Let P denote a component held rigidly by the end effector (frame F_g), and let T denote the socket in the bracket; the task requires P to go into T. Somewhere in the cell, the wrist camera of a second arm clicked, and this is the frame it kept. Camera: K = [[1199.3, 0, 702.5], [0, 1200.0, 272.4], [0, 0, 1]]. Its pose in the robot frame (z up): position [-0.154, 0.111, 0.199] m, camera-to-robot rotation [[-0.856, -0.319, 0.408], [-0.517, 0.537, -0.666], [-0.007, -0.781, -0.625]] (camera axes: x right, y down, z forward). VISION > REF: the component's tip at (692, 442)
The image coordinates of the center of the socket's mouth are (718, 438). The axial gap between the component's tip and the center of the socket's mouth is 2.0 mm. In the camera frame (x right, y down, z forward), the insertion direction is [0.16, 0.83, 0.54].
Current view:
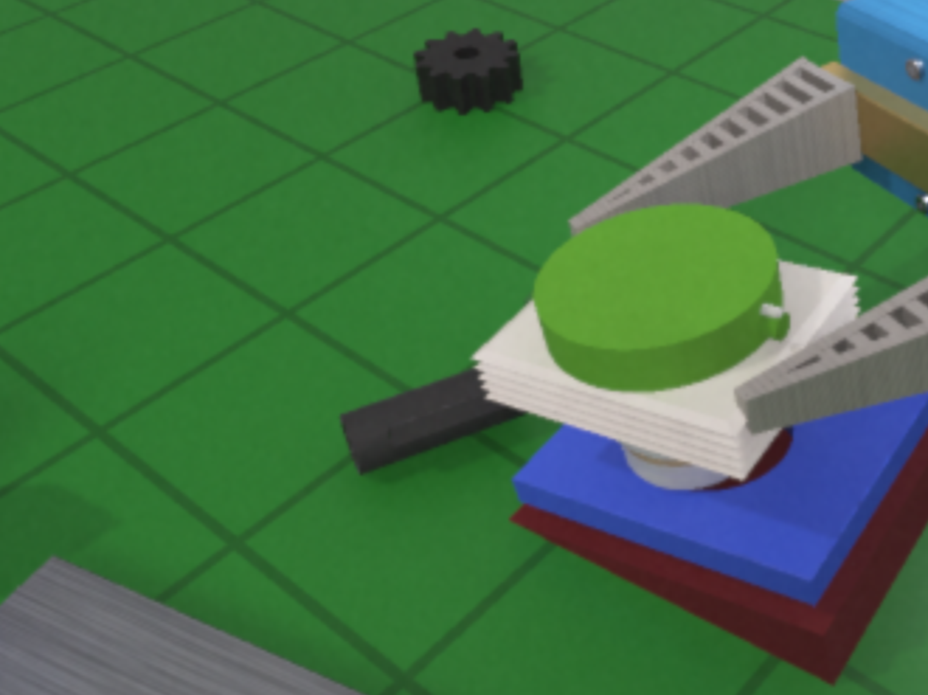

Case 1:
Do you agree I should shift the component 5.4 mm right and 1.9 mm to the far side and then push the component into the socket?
Yes. It's already straight, so go ahead.
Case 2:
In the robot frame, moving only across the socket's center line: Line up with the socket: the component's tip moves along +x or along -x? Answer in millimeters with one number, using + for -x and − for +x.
3.0
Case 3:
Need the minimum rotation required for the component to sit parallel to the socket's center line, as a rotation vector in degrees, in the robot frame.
[1, 1, 0]
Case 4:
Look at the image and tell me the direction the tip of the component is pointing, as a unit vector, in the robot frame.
[-0.16, -0.02, -0.99]
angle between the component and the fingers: 90°
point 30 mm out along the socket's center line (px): (694, 320)
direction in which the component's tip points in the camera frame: [0.16, 0.81, 0.57]
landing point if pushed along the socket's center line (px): (694, 449)
